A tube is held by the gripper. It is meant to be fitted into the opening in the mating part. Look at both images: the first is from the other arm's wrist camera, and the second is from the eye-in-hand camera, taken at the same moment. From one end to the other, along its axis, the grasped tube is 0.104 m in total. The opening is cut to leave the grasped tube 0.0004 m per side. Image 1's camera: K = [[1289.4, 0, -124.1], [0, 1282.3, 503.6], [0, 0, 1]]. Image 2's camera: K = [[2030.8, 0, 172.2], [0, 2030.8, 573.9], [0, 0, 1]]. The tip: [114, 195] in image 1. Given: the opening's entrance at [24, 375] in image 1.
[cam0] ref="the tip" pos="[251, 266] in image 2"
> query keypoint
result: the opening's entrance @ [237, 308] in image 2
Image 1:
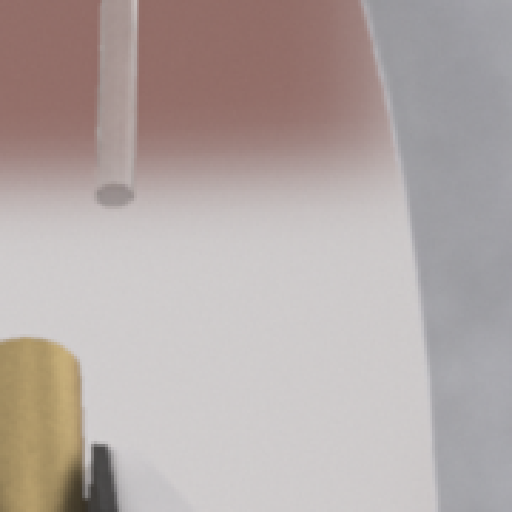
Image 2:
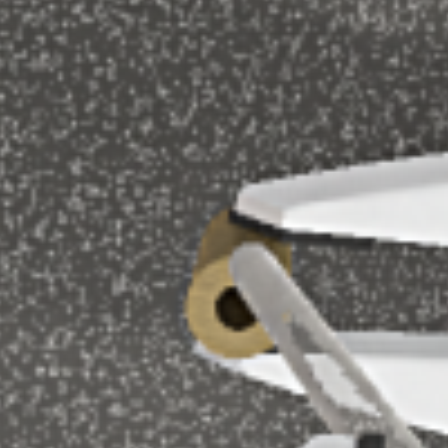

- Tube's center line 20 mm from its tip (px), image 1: [117, 75]
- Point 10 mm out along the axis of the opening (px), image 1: [23, 309]
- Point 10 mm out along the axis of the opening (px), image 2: [235, 327]
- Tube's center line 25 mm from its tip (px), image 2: [288, 317]
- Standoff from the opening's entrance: 30.0 mm
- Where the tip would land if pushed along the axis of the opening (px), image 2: [257, 214]
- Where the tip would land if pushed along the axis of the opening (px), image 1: [128, 381]

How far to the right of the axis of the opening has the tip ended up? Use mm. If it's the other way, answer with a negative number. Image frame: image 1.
11.0

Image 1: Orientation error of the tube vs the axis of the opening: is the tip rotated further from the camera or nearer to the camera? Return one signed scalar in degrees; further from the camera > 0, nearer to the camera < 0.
8

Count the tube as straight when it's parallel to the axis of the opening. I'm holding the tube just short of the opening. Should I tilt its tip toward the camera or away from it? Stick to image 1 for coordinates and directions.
Toward the camera.

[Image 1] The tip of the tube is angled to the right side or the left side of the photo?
It is angled to the left side.

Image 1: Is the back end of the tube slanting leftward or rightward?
It slants rightward.

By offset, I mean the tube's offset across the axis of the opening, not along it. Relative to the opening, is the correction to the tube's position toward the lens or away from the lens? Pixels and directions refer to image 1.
Toward the lens

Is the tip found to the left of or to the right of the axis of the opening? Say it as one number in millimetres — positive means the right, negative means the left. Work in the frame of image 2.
2.2

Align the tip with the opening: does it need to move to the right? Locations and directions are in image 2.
No
